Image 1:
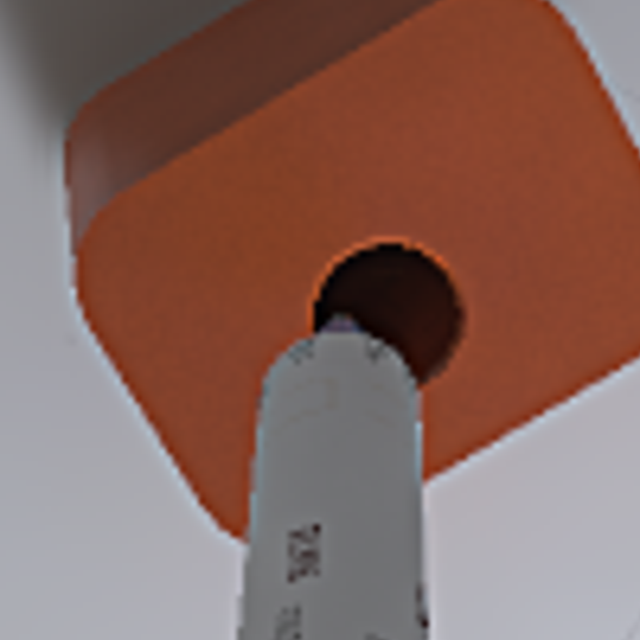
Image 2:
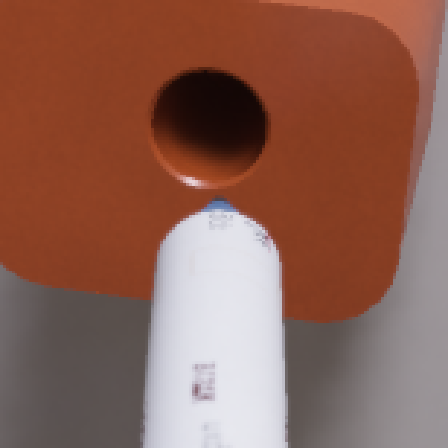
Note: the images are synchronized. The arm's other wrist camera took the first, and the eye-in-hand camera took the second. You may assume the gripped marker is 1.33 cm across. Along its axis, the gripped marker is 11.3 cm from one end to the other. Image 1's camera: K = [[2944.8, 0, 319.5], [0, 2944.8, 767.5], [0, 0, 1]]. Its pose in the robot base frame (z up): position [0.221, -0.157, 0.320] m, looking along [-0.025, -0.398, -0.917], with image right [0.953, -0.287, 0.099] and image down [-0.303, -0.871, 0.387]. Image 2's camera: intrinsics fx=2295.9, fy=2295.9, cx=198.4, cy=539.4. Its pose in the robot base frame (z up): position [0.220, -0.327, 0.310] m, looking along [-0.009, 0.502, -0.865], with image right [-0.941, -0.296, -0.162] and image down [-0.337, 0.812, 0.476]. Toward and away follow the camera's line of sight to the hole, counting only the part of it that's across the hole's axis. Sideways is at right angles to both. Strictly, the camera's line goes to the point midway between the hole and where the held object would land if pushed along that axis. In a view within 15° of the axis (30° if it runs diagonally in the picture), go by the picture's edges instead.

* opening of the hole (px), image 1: (387, 317)
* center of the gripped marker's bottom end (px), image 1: (342, 320)
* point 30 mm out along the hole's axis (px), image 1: (430, 406)
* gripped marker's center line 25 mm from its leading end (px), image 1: (339, 423)
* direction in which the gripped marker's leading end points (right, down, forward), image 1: [0.02, -0.47, 0.88]
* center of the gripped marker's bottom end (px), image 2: (219, 201)
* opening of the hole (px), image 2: (208, 128)
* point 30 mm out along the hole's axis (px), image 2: (163, 219)
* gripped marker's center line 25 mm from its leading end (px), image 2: (217, 282)
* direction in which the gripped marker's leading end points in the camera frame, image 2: [0.02, -0.47, 0.88]
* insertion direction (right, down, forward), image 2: [0.16, -0.48, 0.86]
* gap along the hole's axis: 10 mm
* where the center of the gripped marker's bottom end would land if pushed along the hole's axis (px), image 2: (233, 170)
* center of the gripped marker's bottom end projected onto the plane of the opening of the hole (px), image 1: (330, 292)

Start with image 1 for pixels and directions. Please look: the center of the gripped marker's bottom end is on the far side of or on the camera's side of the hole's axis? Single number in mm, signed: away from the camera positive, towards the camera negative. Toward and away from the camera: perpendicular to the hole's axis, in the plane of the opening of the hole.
-4

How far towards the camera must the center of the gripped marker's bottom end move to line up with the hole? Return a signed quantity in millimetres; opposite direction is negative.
-4

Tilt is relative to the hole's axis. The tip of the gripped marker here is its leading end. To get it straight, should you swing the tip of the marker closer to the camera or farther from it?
farther

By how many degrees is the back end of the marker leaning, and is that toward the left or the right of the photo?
8°, toward the left.

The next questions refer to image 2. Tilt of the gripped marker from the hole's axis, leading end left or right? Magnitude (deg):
7 degrees left

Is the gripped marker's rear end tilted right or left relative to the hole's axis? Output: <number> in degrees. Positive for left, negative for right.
-7
